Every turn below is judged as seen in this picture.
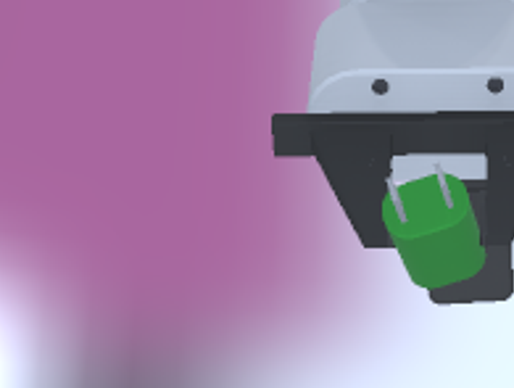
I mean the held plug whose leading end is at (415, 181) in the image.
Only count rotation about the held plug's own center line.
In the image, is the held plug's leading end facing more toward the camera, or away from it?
toward
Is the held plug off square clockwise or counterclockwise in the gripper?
counterclockwise
